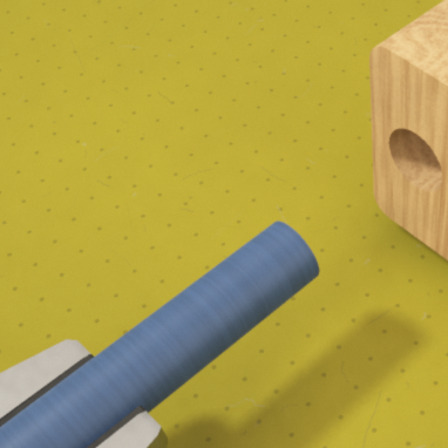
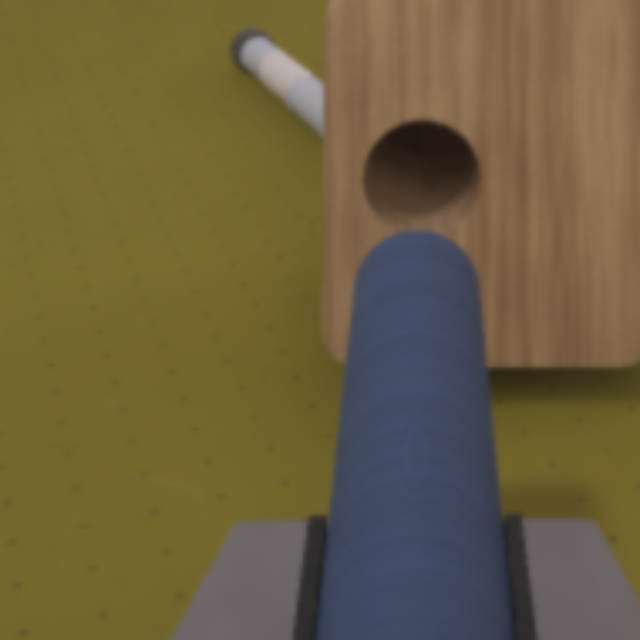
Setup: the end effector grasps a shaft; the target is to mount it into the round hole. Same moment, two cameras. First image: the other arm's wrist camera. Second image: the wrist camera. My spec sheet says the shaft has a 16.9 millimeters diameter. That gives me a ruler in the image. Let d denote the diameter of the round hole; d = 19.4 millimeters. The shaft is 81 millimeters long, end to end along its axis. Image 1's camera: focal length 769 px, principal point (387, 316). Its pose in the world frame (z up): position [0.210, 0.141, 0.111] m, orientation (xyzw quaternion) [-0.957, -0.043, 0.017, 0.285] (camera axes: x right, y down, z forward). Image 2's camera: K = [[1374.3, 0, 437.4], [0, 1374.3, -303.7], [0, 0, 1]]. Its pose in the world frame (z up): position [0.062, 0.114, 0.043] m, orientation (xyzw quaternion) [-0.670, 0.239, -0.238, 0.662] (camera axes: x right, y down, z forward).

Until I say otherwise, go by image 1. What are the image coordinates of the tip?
(295, 249)
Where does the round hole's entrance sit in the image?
(415, 160)
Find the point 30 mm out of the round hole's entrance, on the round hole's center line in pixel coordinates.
(334, 223)
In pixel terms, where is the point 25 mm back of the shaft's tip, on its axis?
(216, 311)
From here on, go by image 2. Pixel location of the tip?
(416, 292)
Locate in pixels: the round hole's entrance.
(422, 178)
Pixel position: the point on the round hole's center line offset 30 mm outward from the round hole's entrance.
(422, 255)
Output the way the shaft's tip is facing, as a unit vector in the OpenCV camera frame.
[-0.01, -0.01, 1.00]
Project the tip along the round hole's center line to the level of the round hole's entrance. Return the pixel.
(417, 177)
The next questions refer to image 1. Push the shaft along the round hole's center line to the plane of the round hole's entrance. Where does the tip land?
(413, 158)
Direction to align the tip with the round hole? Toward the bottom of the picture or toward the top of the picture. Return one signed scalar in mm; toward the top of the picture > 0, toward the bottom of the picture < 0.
-1
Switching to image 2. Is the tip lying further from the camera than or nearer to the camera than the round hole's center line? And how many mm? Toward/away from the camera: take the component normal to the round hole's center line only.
0 mm
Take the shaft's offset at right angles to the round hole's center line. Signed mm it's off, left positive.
1 mm
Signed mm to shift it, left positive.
-1 mm
